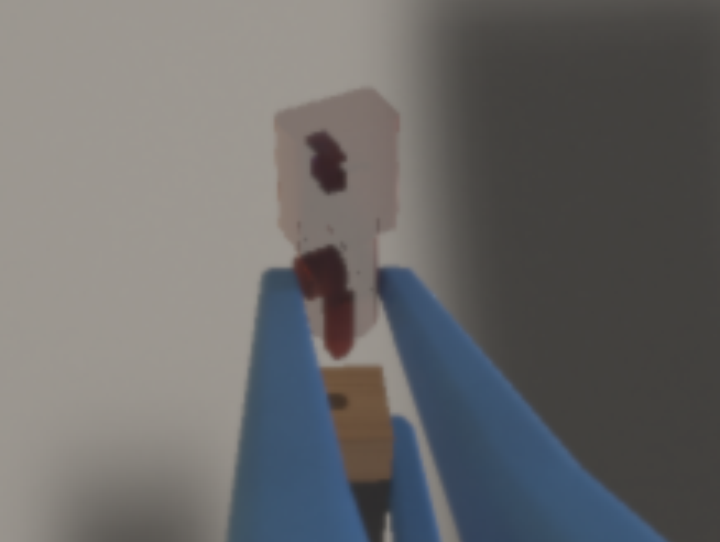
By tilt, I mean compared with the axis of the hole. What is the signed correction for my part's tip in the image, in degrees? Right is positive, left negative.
-3°
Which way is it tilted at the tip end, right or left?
right
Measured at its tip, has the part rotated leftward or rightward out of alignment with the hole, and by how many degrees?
Rightward, 3°
